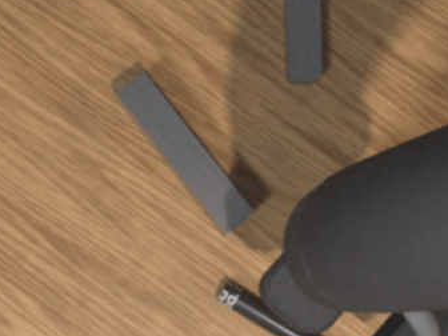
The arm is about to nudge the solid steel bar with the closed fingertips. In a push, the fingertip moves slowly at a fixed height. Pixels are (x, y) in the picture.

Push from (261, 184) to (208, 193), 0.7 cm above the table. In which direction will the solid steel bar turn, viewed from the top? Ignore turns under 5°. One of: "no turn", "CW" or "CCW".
CW
